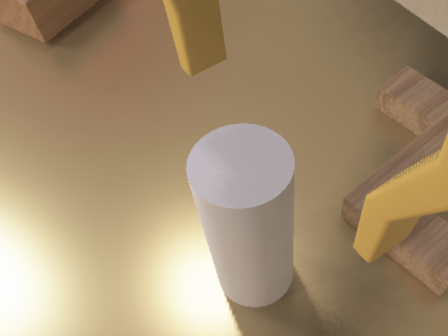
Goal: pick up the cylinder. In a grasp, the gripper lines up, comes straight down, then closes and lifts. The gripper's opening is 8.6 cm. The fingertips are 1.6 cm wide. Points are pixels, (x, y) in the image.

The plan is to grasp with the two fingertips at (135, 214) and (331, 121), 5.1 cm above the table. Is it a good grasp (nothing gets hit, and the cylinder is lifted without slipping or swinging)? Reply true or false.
false
